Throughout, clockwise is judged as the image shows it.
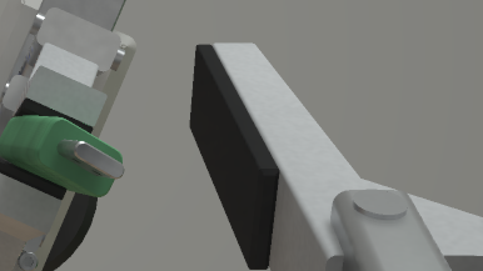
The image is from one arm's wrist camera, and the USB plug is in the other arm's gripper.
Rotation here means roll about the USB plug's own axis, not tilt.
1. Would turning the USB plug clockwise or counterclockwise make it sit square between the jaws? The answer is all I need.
Counterclockwise

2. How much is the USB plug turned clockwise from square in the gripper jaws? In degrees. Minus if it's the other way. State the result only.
4.4
